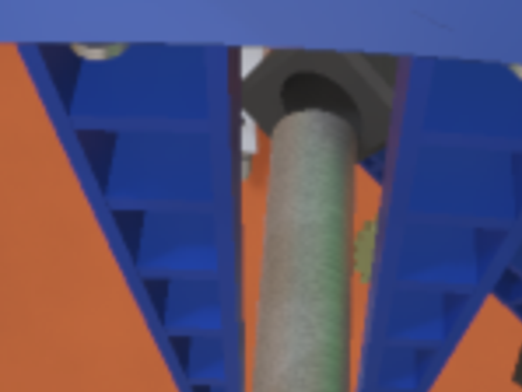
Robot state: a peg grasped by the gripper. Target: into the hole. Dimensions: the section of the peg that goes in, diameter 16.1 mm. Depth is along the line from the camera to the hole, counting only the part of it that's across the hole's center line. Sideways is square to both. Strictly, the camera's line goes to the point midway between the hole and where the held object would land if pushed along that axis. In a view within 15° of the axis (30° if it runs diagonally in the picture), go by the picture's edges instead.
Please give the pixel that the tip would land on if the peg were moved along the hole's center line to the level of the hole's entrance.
(323, 122)
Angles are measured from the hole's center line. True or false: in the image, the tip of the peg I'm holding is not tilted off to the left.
False
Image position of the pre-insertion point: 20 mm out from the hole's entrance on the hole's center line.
(264, 173)
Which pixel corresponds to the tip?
(314, 131)
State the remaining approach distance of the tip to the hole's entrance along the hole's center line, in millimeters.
3 mm
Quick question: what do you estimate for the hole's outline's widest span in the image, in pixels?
95
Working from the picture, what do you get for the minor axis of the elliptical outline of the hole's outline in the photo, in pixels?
61
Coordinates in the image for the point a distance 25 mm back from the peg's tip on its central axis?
(309, 234)
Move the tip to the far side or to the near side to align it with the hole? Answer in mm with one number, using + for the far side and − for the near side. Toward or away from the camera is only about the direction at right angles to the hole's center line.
-2
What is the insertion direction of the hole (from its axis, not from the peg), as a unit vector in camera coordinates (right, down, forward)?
[0.49, -0.74, 0.47]
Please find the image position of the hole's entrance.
(321, 110)
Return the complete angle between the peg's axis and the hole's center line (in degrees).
29
